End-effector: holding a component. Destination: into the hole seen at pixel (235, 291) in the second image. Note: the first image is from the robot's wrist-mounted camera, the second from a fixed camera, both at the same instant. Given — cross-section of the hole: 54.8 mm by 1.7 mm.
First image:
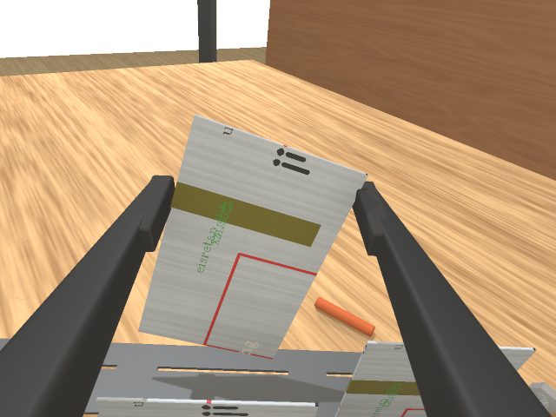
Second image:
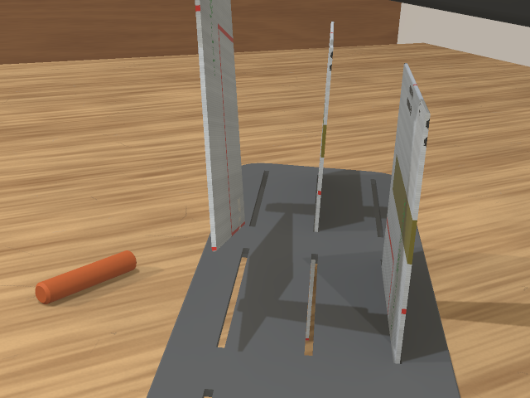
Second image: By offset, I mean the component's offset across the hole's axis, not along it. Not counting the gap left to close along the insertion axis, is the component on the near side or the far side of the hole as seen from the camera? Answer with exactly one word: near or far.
near
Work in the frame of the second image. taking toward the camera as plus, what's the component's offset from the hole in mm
+6.4 mm
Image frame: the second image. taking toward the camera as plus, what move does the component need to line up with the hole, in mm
-6.4 mm
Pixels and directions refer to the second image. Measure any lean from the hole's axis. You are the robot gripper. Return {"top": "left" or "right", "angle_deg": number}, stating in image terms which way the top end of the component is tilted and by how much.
{"top": "left", "angle_deg": 7}
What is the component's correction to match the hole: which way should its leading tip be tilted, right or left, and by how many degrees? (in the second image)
Left, 7 degrees
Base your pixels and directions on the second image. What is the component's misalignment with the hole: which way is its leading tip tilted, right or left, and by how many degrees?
Right, 7 degrees
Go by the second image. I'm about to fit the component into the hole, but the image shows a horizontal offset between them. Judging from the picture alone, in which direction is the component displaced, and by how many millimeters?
Left, 1.6 mm.
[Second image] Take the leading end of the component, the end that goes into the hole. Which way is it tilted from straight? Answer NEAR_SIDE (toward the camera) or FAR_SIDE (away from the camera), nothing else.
NEAR_SIDE
